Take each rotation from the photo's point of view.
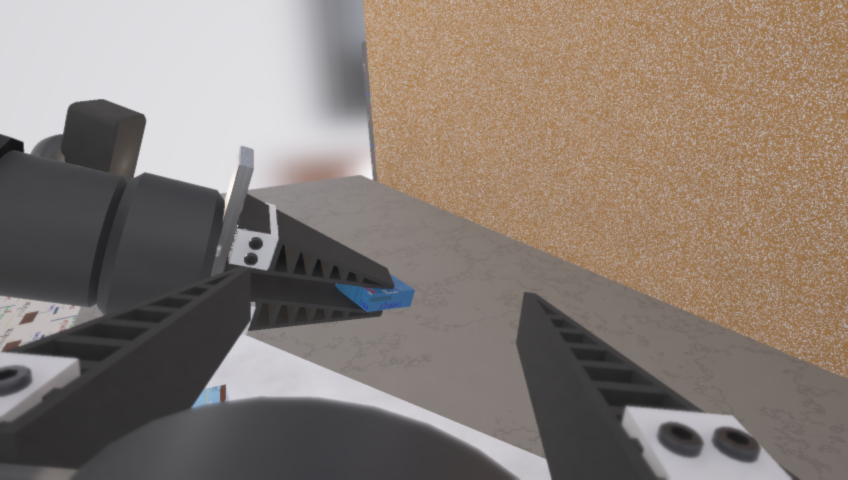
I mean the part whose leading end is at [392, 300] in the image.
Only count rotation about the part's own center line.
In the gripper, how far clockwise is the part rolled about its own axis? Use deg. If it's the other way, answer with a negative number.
0

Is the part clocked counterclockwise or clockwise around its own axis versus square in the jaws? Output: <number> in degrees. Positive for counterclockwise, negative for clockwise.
0
